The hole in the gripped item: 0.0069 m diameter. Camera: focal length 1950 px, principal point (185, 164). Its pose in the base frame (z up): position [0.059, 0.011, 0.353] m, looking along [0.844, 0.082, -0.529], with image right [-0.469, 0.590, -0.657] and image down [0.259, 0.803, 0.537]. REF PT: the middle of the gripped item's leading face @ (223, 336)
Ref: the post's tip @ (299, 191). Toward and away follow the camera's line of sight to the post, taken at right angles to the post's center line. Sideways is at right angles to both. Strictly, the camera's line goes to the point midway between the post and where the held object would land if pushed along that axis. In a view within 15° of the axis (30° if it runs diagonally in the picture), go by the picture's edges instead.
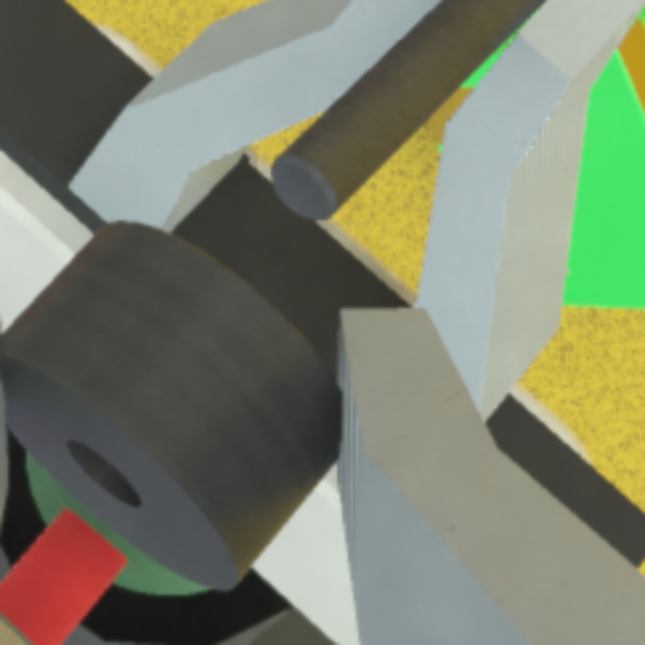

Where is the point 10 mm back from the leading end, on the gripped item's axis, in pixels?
(135, 438)
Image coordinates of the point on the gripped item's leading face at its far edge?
(186, 369)
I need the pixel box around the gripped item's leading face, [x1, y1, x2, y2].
[98, 218, 355, 450]
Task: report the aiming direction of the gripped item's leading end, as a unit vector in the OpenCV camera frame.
[0.63, -0.68, 0.37]
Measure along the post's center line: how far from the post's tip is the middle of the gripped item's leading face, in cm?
1.6 cm
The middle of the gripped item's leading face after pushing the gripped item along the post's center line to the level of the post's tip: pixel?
(350, 208)
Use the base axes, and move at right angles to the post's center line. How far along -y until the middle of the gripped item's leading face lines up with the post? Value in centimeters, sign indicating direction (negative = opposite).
+0.3
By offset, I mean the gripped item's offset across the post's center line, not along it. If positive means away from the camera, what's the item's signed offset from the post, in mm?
-3 mm
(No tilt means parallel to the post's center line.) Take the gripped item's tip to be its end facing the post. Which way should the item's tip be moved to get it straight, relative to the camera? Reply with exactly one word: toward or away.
away
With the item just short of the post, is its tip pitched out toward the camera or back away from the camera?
Out toward the camera
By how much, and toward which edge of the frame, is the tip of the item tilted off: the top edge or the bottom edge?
3° toward the top edge
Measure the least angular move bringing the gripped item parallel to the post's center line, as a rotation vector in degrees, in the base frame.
[5, -10, 1]
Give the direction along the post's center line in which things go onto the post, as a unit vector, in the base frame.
[0.01, -0.05, -1.00]
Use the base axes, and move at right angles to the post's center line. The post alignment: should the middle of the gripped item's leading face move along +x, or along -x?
+x
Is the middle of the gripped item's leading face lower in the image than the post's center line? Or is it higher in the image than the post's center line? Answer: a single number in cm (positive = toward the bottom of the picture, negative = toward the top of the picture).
+0.4
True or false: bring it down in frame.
False
